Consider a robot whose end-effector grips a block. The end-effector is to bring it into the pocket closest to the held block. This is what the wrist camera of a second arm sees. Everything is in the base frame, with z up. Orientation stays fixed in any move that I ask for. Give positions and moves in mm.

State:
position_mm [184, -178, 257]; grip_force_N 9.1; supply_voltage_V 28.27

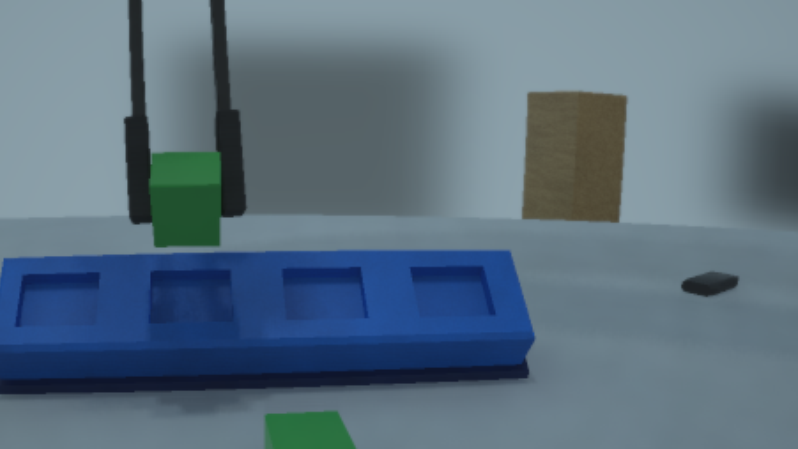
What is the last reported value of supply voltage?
28.27 V

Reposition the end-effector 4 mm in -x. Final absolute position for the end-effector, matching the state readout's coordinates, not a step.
[180, -178, 257]
